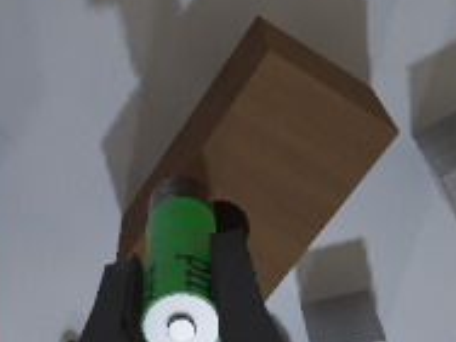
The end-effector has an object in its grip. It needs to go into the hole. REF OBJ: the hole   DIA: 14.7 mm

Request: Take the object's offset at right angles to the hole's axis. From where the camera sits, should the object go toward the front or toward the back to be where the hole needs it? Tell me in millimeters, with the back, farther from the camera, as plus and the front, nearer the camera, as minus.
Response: +7.4 mm
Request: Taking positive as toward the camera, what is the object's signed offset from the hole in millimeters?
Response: +7.4 mm
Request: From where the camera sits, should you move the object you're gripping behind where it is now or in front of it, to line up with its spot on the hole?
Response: Behind
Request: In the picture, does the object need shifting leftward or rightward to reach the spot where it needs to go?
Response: It needs shifting rightward.
